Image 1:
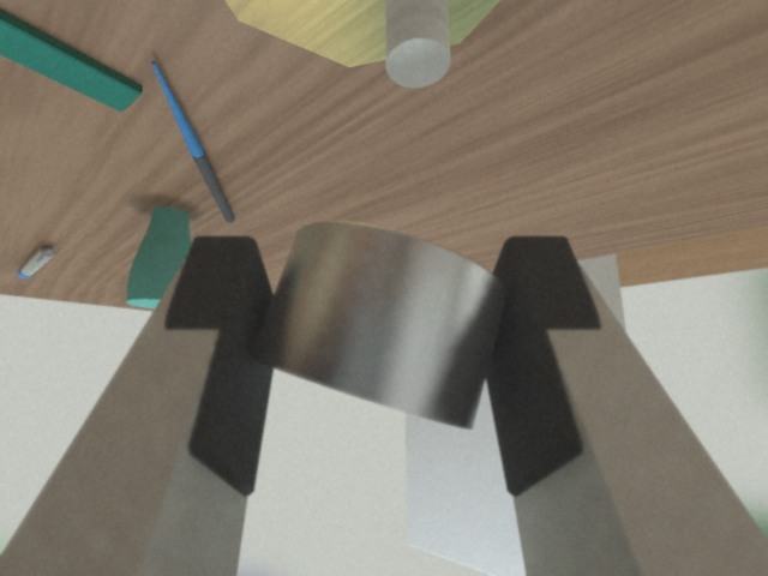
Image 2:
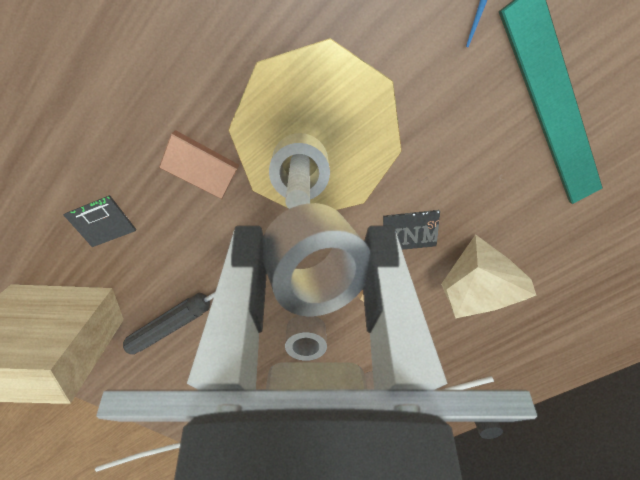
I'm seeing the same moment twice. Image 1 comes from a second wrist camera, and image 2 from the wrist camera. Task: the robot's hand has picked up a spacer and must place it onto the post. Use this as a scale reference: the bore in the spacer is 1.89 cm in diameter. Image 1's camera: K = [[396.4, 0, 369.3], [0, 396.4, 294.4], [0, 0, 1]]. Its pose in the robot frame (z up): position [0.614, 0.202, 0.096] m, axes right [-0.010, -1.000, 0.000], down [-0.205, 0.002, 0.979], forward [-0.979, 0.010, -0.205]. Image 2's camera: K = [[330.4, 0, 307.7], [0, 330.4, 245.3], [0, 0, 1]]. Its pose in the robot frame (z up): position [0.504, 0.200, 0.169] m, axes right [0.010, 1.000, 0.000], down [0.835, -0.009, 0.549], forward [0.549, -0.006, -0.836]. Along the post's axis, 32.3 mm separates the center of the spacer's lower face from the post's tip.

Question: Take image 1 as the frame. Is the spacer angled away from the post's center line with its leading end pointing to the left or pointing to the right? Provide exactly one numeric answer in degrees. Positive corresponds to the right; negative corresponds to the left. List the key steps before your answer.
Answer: Leading end at (398, 270)
10 mm back along its center line: (376, 339)
If it were straight, that would be at (399, 343)
The difference has a component of 22.6 px to the left
At about 7.55 px/mm, that's 22.6 / 7.55 = 3.0 mm
Its back end leans asin(3.0 / 10) = 17° that way, so its leading end points to the right
So: 17
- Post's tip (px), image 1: (417, 65)
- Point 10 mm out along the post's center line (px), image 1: (419, 123)
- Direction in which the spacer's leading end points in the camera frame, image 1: [0.30, -0.93, 0.19]
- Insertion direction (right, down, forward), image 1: [0.00, -0.98, 0.21]
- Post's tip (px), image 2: (297, 201)
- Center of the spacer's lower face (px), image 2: (306, 244)
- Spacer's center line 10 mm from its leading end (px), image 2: (316, 262)
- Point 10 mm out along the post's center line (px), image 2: (297, 213)
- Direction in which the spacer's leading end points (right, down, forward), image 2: [-0.30, -0.52, 0.80]
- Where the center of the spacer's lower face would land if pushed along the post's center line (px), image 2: (306, 200)
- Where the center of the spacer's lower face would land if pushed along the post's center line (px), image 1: (395, 67)
